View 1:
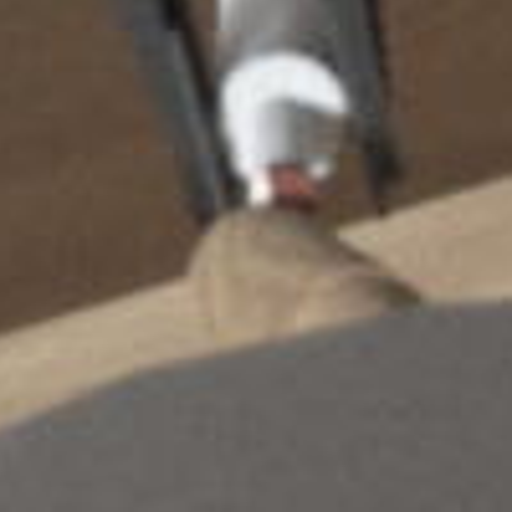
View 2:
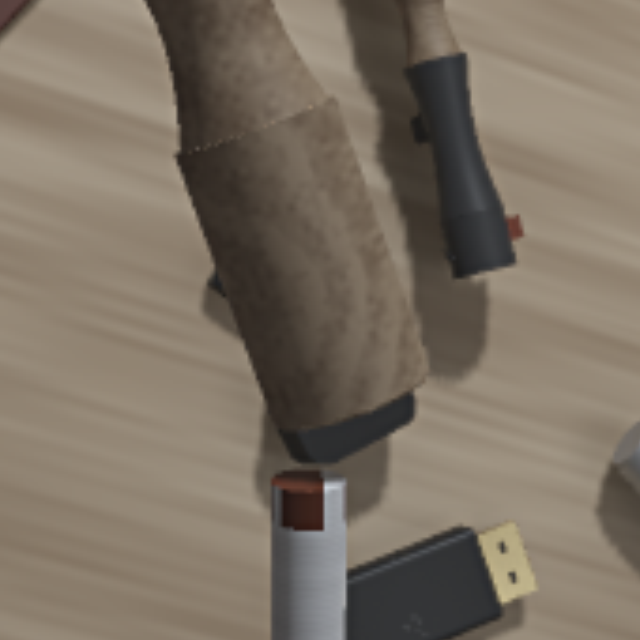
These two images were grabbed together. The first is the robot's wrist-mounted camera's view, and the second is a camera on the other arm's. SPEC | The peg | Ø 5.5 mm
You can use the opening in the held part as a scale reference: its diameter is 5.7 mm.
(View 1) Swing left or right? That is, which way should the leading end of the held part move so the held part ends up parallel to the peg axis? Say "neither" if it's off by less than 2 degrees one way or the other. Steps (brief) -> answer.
Leading end at (259, 275)
10 mm back along its center line: (303, 307)
If it were straight, that would be at (259, 314)
The difference has a component of 44.3 px right
At about 12.99 px/mm, that's 44.3 / 12.99 = 3.4 mm
Its rear end leans asin(3.4 / 10) = 20° that way, so its leading end points left
Answer: right

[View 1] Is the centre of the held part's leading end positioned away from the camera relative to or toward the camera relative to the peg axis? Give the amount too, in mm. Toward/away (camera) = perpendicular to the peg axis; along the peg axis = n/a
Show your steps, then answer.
View 1: leading end at (259, 275), peg at (284, 200)
View 2: leading end at (352, 399), peg at (308, 480)
Let g be the gap along the axis, d the offset away from view 1's camera, and s the offset to the right in view 1
s ≈ -2.2 mm
In view 1 it looks 5.9 mm out along the axis: 0.27 g + 0.96 d + 0.02 s = 5.9
In view 2 it looks 5.9 mm out along the axis: 0.95 g + 0.31 d + 0.07 s = 5.9
Solving: g = 4.8 mm, d = 4.8 mm
Answer: away, 4.8 mm
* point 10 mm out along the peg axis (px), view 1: (285, 235)
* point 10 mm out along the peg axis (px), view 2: (309, 344)
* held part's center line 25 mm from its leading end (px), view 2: (236, 73)
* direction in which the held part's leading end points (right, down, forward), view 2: [0.34, 0.92, 0.21]
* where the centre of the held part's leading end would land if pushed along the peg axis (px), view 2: (352, 462)
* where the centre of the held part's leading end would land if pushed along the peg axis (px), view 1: (259, 258)

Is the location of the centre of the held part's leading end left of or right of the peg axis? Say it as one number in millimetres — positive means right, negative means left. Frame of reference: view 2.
3.1

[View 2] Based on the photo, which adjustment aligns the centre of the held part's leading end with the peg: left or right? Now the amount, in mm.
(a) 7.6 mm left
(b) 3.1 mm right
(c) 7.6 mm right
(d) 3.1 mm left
d
